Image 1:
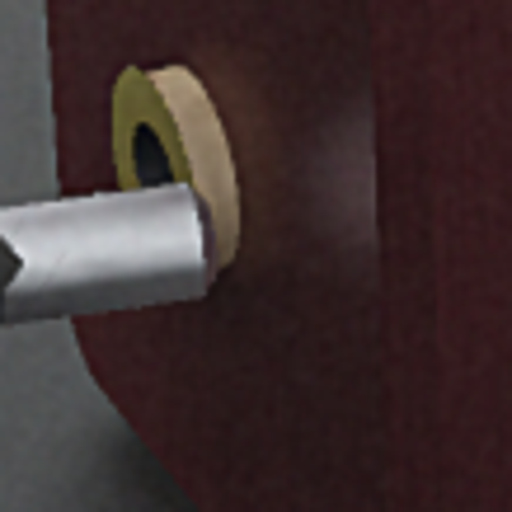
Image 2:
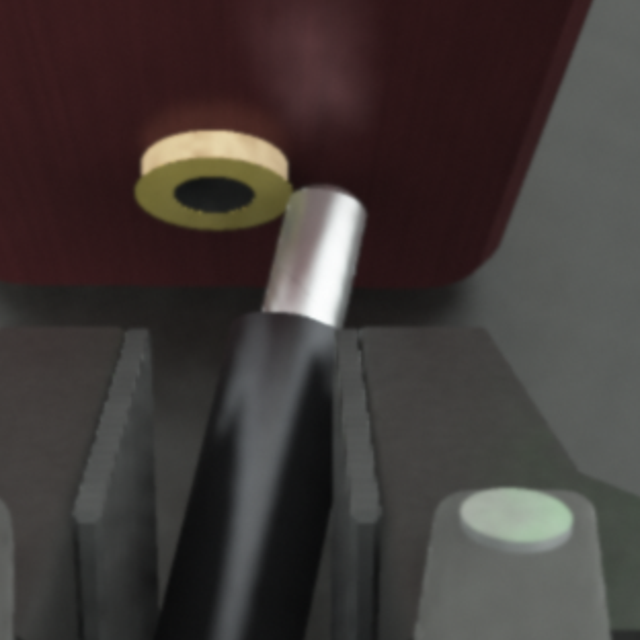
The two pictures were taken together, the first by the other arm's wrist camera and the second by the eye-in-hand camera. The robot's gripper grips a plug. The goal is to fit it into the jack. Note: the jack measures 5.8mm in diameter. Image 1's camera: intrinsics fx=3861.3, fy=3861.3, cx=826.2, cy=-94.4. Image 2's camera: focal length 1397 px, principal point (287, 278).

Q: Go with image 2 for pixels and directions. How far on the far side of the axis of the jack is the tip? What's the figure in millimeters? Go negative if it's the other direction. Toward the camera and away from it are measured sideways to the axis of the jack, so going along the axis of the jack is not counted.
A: -0.6
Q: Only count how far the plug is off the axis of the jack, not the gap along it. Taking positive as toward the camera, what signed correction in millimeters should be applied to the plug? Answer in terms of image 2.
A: -0.6 mm
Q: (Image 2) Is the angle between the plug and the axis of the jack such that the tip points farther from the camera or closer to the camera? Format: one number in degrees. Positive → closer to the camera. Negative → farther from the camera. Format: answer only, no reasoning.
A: 0
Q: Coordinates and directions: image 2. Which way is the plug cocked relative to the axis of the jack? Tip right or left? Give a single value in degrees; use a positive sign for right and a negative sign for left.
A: 12
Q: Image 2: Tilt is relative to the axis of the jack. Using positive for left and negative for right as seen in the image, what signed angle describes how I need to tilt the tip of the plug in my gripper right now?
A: 12°
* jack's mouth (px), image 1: (155, 178)
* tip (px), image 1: (209, 237)
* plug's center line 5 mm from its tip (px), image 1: (105, 252)
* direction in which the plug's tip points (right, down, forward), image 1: [0.94, -0.12, 0.31]
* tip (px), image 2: (329, 198)
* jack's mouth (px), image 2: (214, 194)
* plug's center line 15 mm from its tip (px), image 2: (284, 396)
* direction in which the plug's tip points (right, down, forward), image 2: [0.21, -0.89, 0.40]
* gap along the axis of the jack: 0.6 mm
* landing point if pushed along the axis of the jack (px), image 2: (329, 191)
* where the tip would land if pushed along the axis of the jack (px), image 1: (220, 235)
